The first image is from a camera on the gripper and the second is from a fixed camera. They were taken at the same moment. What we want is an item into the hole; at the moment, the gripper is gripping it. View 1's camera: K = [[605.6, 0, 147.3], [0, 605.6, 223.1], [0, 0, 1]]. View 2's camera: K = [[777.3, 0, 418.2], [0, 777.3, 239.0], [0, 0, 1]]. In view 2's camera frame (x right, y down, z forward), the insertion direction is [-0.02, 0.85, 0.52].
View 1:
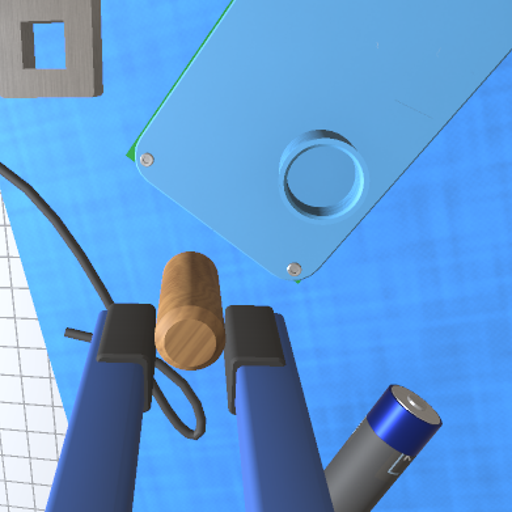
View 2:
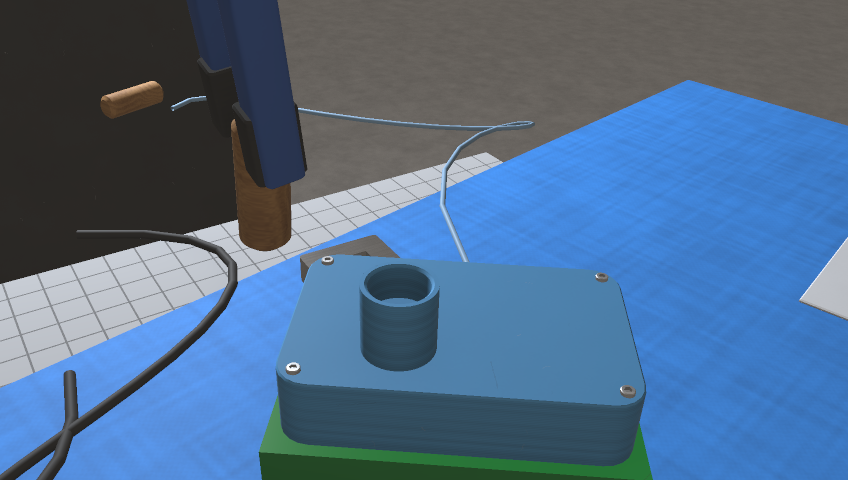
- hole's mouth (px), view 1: (323, 182)
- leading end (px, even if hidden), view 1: (190, 275)
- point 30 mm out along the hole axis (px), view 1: (332, 210)
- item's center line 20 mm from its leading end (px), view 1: (190, 305)
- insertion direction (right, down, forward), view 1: [0.22, -0.24, 0.95]
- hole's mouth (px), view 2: (399, 283)
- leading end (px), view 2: (265, 239)
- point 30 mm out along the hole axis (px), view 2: (401, 181)
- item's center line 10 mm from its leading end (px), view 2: (264, 210)
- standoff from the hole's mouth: 3.8 mm
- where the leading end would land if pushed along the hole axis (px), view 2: (266, 251)
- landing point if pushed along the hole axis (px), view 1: (192, 270)
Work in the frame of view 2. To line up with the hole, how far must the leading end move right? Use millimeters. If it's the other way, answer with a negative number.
35.3
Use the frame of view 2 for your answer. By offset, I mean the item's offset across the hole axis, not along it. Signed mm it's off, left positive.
35.3 mm
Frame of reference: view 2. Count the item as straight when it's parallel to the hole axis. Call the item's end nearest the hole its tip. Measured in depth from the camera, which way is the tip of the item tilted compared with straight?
Away from the camera
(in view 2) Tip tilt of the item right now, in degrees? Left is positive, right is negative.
+3°
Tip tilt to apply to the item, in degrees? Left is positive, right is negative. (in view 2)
-3°
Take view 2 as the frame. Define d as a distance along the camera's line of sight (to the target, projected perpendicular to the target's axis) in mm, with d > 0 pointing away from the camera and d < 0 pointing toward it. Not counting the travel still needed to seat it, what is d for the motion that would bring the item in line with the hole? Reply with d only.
-18.6
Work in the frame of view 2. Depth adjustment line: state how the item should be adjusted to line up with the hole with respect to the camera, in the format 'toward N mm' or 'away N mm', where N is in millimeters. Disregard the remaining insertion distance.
toward 18.6 mm
